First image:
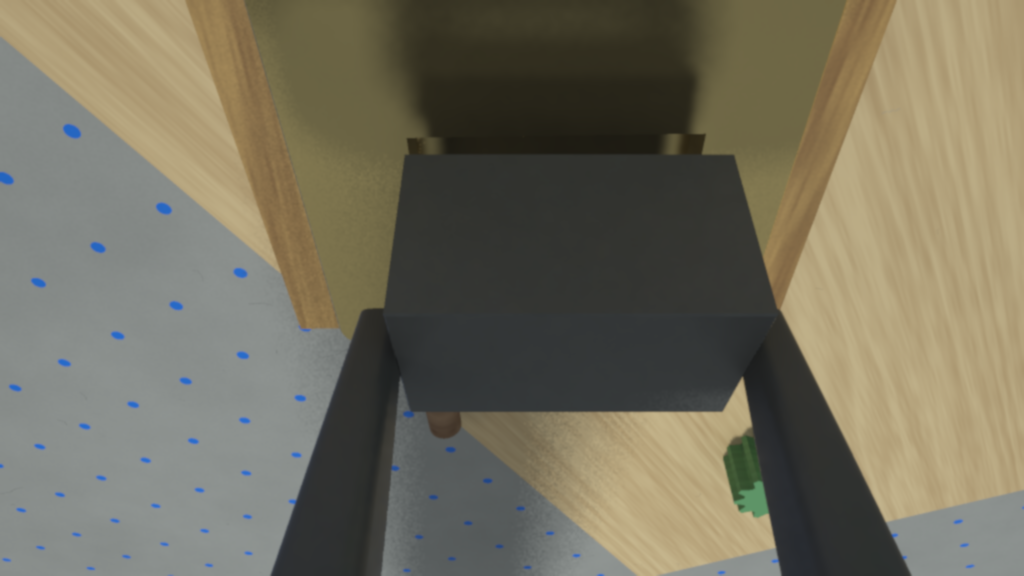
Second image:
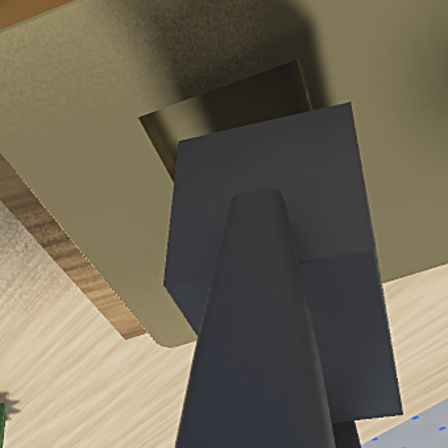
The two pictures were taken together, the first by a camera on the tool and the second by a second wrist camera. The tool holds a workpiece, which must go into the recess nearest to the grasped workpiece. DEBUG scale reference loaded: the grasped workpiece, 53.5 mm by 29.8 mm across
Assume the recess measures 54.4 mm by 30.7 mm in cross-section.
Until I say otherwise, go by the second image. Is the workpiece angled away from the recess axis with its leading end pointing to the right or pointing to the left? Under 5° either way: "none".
Right
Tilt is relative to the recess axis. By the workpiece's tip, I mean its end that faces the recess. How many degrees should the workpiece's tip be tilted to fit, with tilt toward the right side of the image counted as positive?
-9°
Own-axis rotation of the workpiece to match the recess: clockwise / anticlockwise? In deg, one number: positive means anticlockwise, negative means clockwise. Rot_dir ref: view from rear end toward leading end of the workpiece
1
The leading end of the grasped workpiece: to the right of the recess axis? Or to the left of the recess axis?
Right
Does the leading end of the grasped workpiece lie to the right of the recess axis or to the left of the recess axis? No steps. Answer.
Right
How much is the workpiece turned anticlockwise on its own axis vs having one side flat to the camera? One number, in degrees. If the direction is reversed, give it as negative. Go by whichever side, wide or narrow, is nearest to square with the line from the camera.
10
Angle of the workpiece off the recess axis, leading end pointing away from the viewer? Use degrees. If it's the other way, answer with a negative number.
-1
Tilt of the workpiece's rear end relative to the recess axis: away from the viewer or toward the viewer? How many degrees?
Away, 1°
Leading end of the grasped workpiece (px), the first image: (563, 215)
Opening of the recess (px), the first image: (553, 203)
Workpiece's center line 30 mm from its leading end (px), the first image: (572, 360)
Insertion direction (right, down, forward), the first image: [0.00, -0.70, 0.71]
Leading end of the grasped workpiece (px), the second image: (295, 224)
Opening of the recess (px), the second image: (259, 193)
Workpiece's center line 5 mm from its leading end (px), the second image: (296, 243)
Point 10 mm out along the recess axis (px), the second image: (267, 226)
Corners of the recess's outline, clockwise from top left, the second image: (137, 117), (299, 58), (349, 250), (231, 287)
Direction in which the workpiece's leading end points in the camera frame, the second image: [0.00, -0.81, 0.59]
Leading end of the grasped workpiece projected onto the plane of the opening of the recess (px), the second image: (285, 189)
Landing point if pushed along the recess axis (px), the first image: (560, 180)
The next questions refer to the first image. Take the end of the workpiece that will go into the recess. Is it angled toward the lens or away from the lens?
Toward the lens
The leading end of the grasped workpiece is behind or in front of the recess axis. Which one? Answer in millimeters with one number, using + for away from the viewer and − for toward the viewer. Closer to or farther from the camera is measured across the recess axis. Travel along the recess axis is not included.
-5.4
